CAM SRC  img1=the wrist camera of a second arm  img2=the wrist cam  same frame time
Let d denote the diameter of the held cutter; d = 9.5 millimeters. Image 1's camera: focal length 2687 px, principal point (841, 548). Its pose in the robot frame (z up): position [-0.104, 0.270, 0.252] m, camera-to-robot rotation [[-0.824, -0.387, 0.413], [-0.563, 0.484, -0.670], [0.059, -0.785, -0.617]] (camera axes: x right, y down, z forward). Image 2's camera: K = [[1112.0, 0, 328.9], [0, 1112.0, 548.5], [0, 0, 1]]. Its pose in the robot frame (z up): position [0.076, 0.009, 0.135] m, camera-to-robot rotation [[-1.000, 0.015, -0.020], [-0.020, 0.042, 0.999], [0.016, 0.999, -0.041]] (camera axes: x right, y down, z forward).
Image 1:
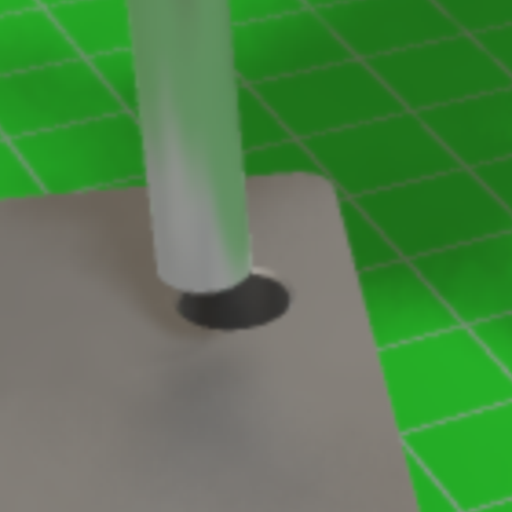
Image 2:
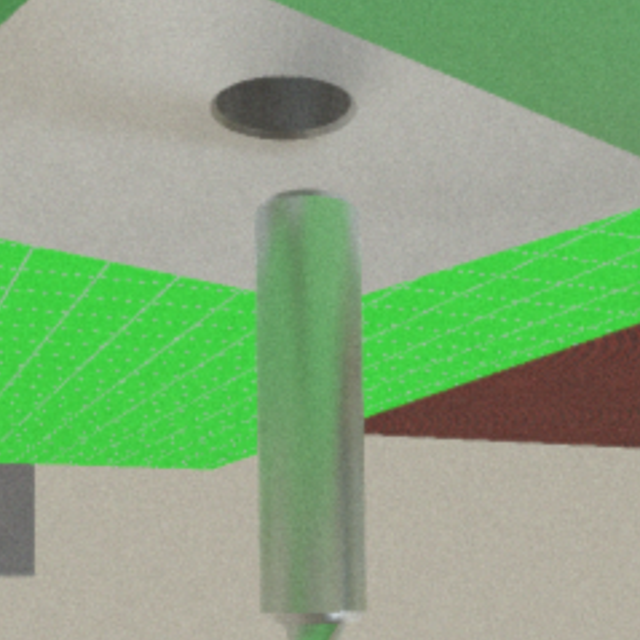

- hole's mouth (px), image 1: (234, 297)
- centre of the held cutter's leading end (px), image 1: (205, 274)
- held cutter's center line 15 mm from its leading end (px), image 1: (192, 146)
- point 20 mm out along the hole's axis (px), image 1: (218, 130)
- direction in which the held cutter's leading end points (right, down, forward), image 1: [-0.06, 0.78, 0.62]
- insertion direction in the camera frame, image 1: [-0.06, 0.78, 0.62]
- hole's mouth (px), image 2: (283, 110)
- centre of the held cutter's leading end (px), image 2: (307, 204)
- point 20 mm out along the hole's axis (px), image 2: (287, 342)
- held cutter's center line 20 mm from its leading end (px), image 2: (310, 425)
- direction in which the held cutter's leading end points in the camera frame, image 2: [-0.02, -1.00, 0.04]
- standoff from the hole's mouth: 6.2 mm
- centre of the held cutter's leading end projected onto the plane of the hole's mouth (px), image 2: (306, 135)
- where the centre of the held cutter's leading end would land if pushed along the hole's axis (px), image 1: (210, 325)
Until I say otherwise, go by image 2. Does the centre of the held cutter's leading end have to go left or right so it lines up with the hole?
left
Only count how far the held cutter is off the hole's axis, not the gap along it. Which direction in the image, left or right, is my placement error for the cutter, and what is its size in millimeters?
Right, 1.9 mm
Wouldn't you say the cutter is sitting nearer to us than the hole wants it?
No
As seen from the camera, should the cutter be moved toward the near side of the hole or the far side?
near
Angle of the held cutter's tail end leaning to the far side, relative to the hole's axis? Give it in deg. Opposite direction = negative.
0
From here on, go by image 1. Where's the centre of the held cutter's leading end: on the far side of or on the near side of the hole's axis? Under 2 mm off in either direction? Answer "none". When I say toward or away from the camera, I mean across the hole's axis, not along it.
near side
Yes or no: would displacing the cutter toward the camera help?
No
